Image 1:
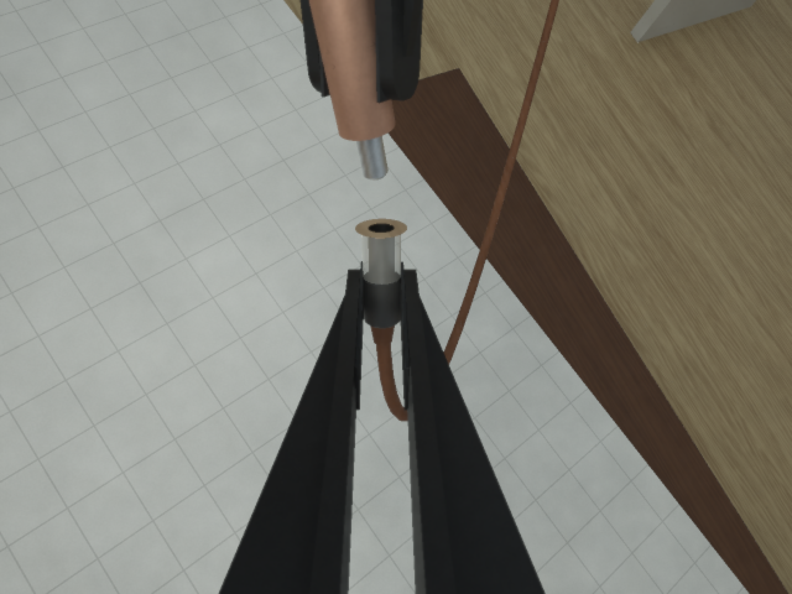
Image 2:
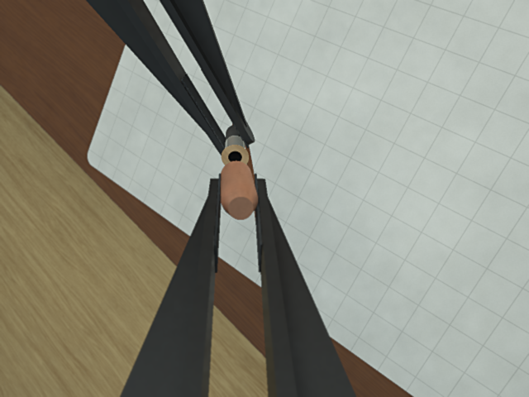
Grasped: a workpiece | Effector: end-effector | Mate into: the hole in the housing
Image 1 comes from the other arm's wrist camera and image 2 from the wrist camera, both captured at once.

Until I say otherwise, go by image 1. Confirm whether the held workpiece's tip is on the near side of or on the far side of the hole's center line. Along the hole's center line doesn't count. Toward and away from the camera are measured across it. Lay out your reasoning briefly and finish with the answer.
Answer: Image 1: tip at (376, 175), hole at (381, 228)
Image 2: tip at (234, 168), hole at (235, 157)
Let g be the gap along the axis, d the offset away from image 1's camera, and s the offset to the right in image 1
s ≈ -0.9 mm
In image 1 it looks 11.2 mm out along the axis: 0.93 g + 0.37 d = 11.2
In image 2 it looks 4.3 mm out along the axis: 0.47 g + 0.76 d + 0.45 s = 4.3
Solving: g = 12.7 mm, d = -1.7 mm
Answer: near side
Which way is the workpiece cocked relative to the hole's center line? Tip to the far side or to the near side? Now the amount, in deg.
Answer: far side, 10°
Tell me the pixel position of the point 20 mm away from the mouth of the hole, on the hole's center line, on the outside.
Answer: (380, 139)
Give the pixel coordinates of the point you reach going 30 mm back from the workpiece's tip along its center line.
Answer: (348, 32)
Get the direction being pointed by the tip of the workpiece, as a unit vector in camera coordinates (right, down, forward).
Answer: [0.15, 0.78, 0.61]
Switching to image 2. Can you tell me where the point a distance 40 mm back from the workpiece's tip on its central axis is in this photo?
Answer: (240, 203)
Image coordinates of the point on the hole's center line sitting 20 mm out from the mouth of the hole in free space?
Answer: (234, 181)
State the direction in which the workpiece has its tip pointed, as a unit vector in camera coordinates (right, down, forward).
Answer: [-0.11, -0.35, 0.93]
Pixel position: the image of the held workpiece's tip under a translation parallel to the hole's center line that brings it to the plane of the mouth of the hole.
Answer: (235, 153)
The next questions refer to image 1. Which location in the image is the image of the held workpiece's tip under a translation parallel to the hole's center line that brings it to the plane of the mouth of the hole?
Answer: (377, 230)
